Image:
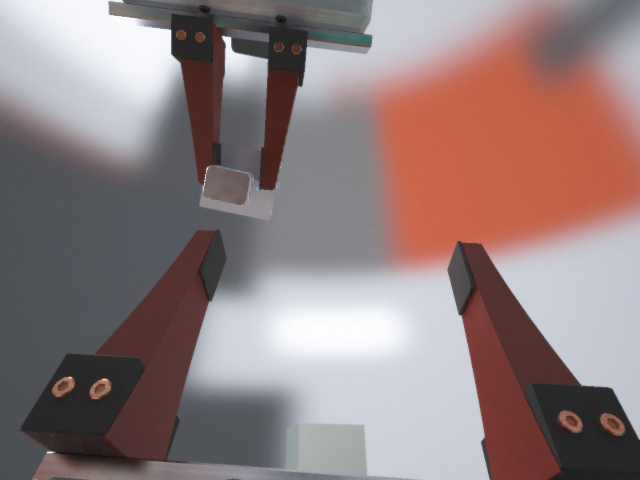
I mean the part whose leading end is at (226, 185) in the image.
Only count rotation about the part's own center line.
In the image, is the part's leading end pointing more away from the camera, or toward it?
toward

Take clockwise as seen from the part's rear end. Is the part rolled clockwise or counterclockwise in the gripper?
counterclockwise

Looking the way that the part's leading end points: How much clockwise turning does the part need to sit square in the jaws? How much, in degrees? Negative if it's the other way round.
+8
